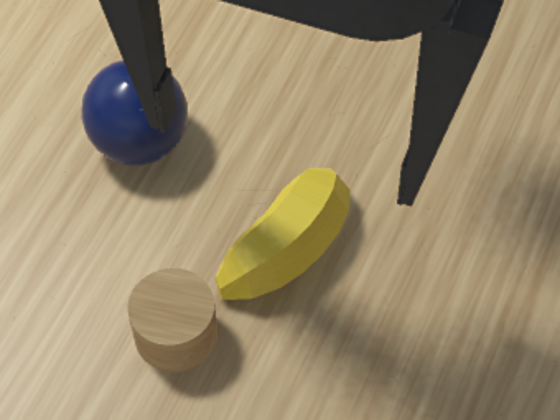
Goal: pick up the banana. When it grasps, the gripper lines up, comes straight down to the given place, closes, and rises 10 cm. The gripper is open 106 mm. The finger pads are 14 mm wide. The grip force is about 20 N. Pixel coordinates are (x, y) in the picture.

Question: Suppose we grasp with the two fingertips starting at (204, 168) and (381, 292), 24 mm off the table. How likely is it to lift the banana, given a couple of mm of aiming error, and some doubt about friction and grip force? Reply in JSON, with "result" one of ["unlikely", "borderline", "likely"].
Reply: {"result": "borderline"}
